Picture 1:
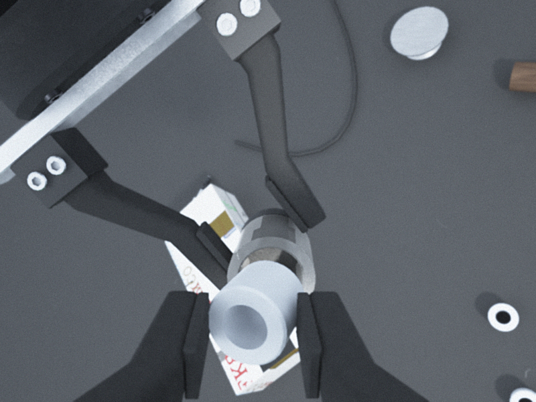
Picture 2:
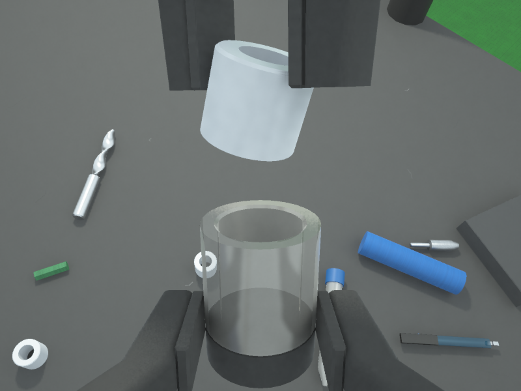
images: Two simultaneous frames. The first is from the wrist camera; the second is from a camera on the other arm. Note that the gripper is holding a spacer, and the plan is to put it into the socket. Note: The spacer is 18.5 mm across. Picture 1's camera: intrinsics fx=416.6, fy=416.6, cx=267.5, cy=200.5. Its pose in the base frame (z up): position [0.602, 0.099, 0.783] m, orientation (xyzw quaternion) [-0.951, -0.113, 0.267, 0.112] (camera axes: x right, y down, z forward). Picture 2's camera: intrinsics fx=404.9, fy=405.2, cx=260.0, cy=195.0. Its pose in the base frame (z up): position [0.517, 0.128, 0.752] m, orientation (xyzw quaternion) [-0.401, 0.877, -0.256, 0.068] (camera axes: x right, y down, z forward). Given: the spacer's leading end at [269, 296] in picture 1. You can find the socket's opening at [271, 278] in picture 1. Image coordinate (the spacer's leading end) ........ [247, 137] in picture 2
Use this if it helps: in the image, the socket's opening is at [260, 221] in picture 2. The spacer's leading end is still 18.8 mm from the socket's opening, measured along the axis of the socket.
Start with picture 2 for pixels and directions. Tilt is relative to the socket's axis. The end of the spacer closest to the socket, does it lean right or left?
It leans left.
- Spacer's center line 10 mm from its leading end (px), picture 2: [260, 87]
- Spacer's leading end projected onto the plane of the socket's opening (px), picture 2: [248, 226]
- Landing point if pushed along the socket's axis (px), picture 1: [271, 266]
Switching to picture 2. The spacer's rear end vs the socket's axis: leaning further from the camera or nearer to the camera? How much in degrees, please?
11° nearer
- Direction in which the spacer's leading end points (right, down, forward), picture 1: [0.34, -0.22, 0.92]
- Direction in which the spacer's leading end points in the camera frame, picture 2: [-0.24, 0.84, 0.49]
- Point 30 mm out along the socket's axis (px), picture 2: [260, 76]
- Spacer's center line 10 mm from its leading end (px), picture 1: [254, 314]
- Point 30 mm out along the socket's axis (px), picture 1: [266, 334]
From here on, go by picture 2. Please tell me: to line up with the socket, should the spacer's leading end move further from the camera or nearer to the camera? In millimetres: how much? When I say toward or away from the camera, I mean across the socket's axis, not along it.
2.8 mm further
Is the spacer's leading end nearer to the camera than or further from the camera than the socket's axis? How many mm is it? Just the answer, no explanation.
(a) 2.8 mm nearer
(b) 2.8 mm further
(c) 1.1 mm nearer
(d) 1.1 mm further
a
